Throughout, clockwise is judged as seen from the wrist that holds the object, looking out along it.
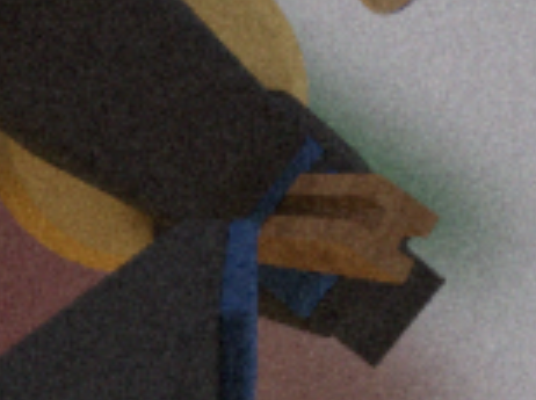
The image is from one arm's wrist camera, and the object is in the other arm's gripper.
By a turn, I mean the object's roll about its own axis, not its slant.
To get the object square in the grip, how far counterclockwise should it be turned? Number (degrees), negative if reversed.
4
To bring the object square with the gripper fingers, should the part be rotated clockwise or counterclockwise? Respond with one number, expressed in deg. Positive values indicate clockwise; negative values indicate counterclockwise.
-4
